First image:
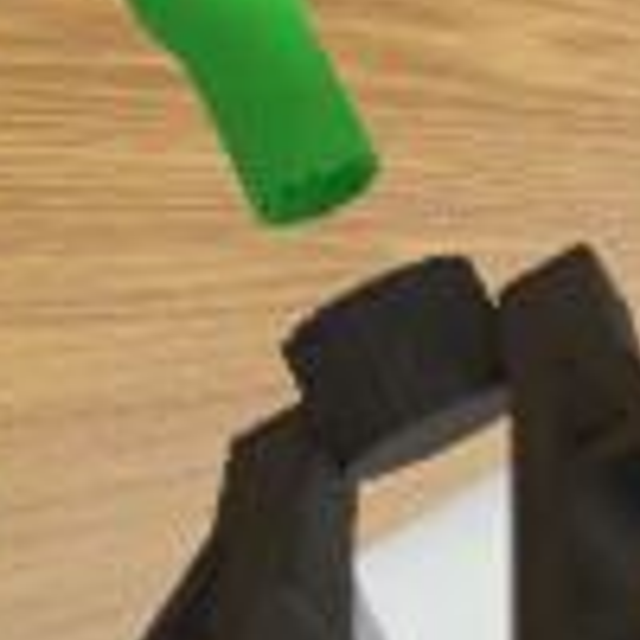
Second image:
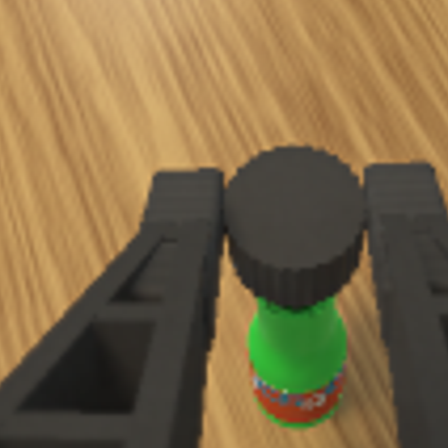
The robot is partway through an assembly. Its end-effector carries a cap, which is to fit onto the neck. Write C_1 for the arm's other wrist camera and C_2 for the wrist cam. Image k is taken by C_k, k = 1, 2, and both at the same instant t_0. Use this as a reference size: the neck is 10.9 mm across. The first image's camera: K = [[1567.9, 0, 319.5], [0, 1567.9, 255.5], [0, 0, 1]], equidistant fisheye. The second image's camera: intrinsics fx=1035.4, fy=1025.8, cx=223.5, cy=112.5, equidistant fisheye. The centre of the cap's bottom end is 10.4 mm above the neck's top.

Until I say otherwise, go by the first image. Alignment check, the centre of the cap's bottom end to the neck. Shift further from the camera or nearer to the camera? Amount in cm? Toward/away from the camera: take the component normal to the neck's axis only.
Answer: further, 0.01 cm
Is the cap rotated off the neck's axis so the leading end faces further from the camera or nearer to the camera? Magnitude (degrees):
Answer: 0°
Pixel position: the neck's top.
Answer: (321, 194)
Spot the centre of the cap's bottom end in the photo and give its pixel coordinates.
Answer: (376, 308)
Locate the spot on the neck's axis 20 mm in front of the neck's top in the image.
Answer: (431, 416)
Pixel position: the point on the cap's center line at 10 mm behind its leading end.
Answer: (432, 421)
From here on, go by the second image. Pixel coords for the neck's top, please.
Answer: (295, 280)
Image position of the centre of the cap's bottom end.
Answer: (295, 247)
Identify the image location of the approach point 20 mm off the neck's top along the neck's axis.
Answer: (294, 210)
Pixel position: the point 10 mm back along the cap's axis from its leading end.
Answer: (294, 209)
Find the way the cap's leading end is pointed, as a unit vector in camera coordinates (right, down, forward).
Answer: [0.07, 0.55, 0.83]
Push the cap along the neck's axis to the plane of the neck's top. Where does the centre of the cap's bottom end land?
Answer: (296, 281)
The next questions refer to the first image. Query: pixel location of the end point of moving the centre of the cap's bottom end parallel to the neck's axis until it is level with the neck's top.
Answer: (320, 194)
